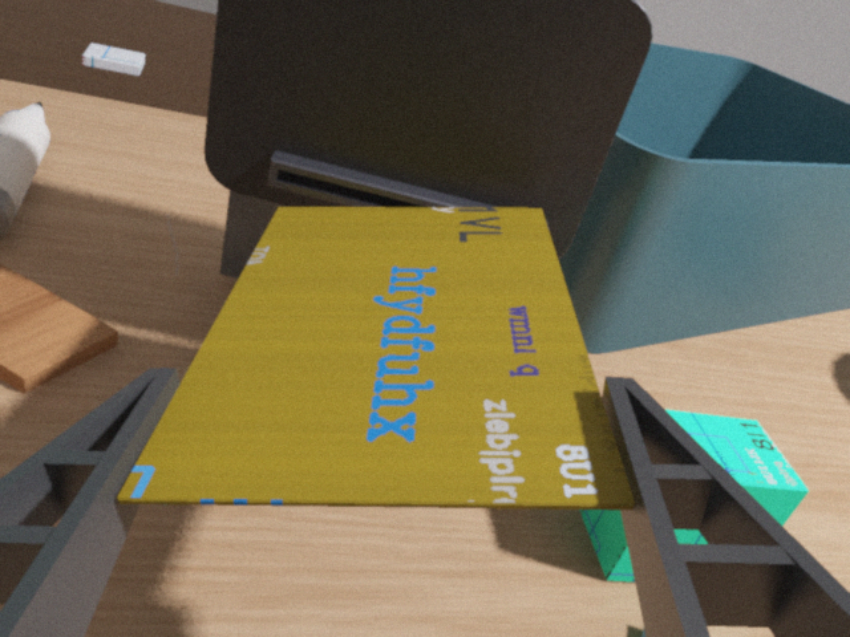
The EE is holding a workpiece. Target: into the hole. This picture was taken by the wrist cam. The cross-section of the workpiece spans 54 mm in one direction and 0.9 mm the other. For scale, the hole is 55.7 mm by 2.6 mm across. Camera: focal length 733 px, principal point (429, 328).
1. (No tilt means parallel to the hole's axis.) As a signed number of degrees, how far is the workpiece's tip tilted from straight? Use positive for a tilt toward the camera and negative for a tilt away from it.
-2°
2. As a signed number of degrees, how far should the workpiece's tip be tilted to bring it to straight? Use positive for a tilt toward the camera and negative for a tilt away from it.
+2°
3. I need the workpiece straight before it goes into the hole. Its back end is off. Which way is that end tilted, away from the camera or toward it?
Toward the camera.
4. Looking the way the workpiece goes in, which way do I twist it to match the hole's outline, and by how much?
Clockwise, 15°
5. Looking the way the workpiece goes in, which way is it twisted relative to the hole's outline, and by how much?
Counterclockwise, 15°
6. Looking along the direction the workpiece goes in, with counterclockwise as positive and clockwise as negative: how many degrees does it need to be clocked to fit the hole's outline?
-15°
